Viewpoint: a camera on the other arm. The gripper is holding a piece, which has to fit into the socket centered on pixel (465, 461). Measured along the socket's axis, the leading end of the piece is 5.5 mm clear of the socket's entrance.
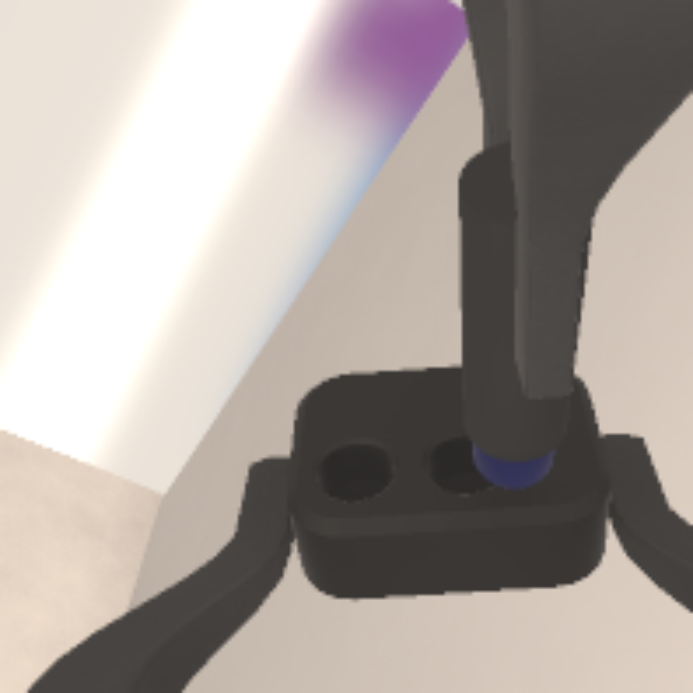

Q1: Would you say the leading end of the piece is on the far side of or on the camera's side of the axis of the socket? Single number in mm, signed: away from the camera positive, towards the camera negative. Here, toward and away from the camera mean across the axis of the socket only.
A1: -4.5
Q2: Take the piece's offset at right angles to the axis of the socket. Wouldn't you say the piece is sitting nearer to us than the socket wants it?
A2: Yes
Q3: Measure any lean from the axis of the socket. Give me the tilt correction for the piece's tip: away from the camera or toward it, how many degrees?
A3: Toward the camera, 9°
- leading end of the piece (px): (513,456)
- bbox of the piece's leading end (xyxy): [475, 426, 551, 488]
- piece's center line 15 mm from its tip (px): (516,386)
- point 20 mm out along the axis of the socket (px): (459,354)
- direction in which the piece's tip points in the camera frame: [0.06, 0.66, 0.75]
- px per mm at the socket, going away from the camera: 5.1
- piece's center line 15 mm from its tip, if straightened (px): (512,372)
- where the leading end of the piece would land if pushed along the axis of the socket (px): (513,483)
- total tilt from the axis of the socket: 10°
